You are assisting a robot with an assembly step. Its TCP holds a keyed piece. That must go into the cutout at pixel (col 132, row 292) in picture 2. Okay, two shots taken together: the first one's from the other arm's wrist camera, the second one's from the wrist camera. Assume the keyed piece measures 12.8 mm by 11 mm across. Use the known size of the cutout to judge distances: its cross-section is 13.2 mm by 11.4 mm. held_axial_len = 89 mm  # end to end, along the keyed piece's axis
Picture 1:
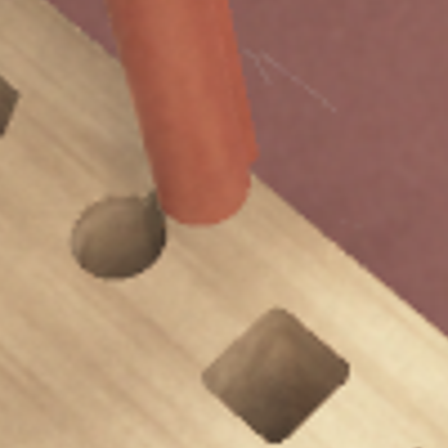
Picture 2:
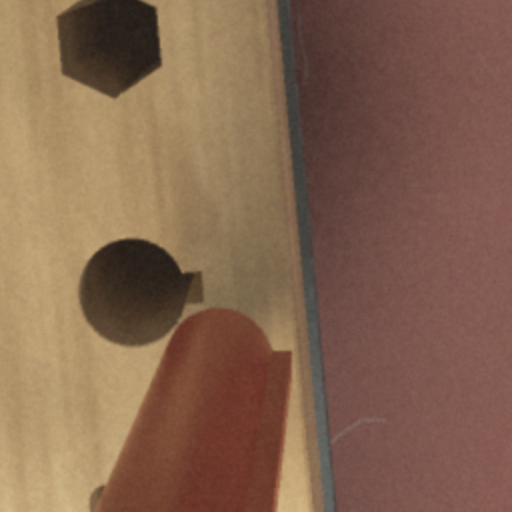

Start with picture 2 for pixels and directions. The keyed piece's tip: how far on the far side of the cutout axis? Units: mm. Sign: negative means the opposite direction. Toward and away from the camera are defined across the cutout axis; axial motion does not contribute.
1.9

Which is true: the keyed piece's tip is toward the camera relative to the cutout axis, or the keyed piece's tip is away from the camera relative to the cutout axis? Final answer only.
Away

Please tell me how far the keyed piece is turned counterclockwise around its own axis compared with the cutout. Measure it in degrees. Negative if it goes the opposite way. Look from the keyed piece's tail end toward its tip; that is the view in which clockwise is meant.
-6

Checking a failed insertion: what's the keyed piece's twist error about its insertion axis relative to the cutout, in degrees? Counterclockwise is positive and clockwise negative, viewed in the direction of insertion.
-6°

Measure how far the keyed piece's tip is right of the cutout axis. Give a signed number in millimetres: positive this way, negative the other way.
10.8

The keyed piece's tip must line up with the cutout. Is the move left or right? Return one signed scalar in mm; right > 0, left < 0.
-10.8
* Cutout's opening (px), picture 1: (118, 236)
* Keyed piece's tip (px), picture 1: (203, 185)
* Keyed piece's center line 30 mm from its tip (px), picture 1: (170, 50)
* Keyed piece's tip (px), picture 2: (219, 362)
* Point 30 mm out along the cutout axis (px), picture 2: (92, 375)
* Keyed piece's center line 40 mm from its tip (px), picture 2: (177, 507)
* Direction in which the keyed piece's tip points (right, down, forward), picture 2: [0.10, 0.02, 0.99]
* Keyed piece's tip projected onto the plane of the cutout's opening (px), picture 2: (223, 342)
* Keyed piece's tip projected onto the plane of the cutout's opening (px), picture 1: (209, 216)
